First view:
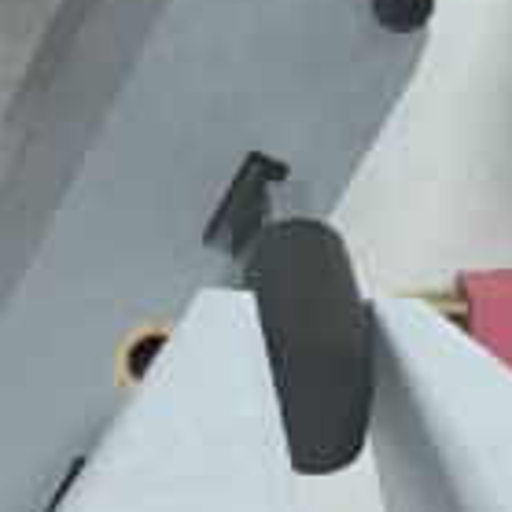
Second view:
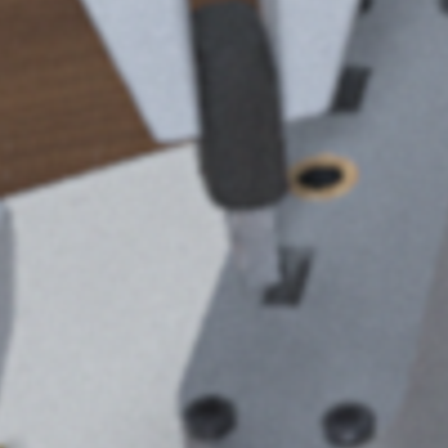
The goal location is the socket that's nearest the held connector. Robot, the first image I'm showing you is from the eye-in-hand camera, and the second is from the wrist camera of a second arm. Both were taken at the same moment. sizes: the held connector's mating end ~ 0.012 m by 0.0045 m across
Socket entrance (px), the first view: (244, 205)
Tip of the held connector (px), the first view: (281, 230)
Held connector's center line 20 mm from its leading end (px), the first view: (301, 327)
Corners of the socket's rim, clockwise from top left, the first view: (251, 148), (292, 167), (237, 261), (197, 243)
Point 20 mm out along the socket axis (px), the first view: (269, 285)
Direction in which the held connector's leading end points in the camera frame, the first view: [0.03, -0.40, 0.91]
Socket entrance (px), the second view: (289, 276)
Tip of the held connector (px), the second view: (253, 262)
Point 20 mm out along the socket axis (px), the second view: (270, 147)
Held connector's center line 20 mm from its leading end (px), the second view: (237, 125)
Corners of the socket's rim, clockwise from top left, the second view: (279, 245), (317, 246), (298, 308), (259, 306)
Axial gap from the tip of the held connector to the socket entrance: 2 mm
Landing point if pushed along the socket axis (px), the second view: (254, 273)
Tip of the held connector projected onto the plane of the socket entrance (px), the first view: (279, 223)
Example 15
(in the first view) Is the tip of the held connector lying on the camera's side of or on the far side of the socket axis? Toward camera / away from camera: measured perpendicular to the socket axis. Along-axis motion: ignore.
Far side
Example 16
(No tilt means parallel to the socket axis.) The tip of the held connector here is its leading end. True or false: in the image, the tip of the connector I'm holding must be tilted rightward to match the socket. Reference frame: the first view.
False
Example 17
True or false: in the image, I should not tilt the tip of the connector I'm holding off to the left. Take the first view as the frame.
False
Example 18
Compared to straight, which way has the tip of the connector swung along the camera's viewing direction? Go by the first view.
Toward the camera
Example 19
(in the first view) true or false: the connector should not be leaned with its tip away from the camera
false
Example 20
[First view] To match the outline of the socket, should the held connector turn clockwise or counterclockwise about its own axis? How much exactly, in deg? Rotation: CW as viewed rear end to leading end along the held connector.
25° clockwise
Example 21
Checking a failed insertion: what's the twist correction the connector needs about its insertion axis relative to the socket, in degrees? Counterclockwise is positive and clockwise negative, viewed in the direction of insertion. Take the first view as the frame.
-25°
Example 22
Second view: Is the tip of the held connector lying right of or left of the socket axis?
Left
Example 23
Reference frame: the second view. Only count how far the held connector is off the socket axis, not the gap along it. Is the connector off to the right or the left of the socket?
It's off to the left.
